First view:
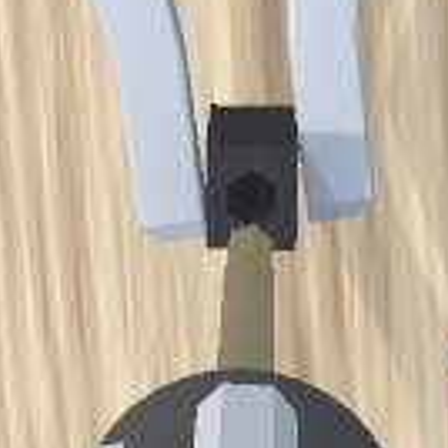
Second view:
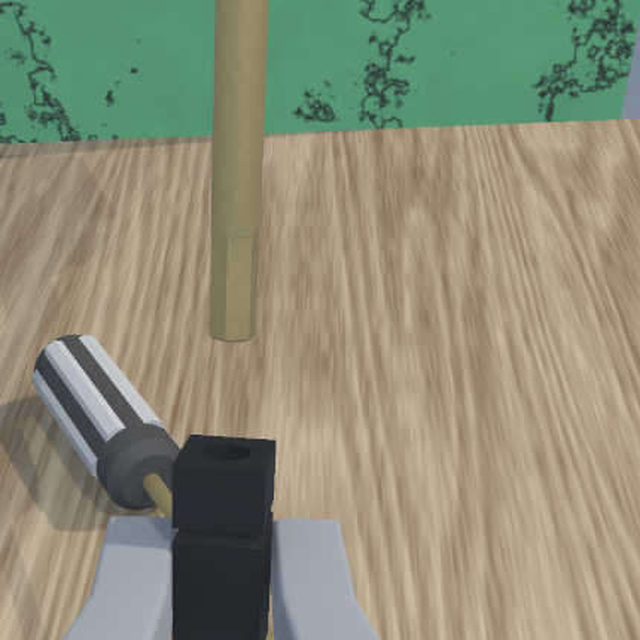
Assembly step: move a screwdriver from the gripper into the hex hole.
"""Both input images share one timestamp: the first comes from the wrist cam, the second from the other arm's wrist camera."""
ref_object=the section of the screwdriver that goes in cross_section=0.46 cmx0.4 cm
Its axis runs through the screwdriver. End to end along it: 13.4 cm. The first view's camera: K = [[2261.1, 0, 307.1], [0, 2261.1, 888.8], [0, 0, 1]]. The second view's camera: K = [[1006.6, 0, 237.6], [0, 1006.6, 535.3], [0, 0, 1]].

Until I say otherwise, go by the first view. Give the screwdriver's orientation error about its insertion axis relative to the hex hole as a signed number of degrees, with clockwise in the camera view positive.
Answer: 10°
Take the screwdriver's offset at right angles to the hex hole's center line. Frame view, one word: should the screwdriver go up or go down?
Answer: up
